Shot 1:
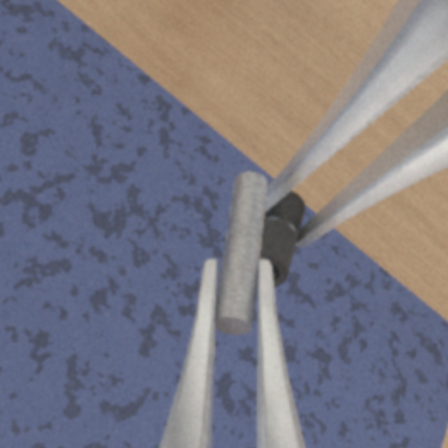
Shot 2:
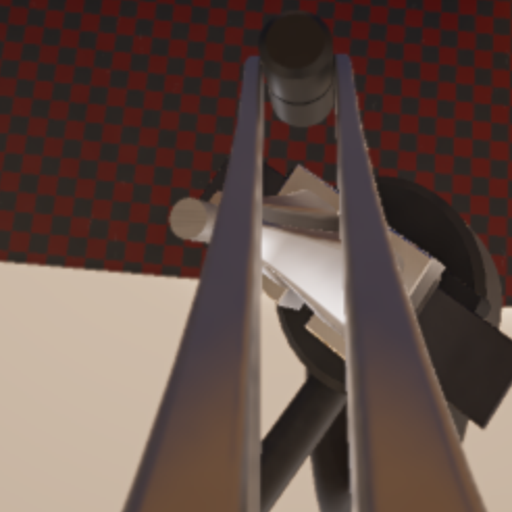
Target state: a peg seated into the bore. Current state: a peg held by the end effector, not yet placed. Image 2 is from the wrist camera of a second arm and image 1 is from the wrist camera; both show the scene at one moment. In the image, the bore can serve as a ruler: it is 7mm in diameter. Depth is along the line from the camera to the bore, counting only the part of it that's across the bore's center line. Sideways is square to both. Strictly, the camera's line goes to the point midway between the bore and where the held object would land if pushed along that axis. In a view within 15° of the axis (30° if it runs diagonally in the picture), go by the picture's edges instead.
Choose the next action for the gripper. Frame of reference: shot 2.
Swing the peg's rear end 15° to the left, pivoting on its tip. Shift the peg 25.1 mm to the right and 10.5 mm further from the camera. Then slide it straight in.
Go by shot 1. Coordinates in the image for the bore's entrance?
[264, 271]
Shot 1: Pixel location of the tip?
[251, 182]
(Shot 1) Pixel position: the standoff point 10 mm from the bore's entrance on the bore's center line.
[254, 304]
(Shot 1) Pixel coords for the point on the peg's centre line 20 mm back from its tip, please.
[239, 271]
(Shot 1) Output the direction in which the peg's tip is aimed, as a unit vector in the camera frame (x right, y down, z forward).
[0.14, -0.83, 0.53]
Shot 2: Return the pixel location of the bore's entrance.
[302, 96]
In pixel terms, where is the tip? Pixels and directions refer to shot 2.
[188, 218]
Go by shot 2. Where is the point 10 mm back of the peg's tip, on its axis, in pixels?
[211, 223]
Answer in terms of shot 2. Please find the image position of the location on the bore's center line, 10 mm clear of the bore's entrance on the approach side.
[305, 114]
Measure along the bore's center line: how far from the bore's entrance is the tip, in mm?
2.6 mm
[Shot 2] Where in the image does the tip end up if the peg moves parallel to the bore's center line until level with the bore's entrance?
[185, 215]
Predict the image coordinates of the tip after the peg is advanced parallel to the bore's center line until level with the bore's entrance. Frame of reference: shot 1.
[254, 174]
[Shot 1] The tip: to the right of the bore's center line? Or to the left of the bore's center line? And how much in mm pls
left, 8.3 mm
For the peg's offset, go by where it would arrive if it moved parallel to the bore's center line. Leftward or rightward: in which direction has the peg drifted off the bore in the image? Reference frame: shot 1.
Leftward
